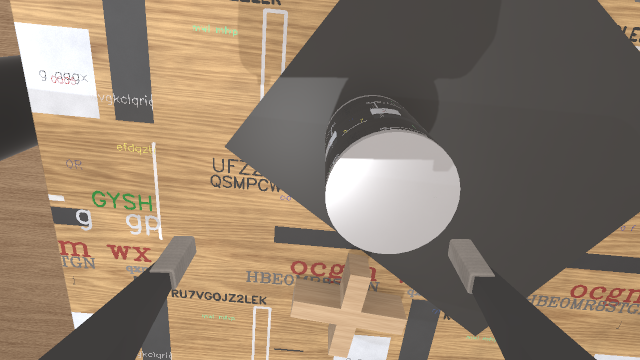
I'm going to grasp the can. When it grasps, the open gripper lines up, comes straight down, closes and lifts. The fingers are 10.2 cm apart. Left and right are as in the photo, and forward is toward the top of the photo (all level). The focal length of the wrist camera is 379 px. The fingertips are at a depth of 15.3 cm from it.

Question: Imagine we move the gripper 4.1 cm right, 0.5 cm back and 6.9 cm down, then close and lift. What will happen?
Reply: It's held firmly, and lifts cleanly.
